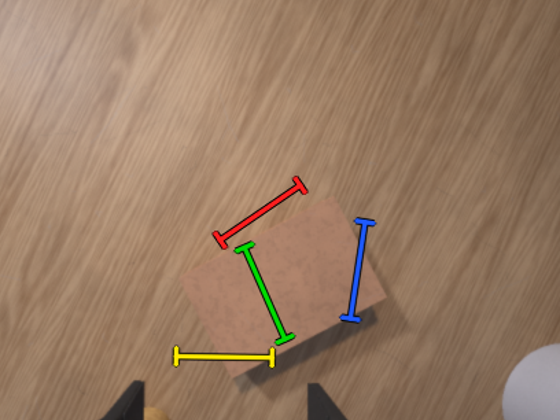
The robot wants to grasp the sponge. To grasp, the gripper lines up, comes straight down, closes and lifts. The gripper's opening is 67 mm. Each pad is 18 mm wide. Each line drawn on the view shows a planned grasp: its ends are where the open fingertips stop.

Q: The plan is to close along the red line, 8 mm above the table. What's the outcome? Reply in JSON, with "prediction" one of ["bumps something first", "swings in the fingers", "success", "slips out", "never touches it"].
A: {"prediction": "bumps something first"}
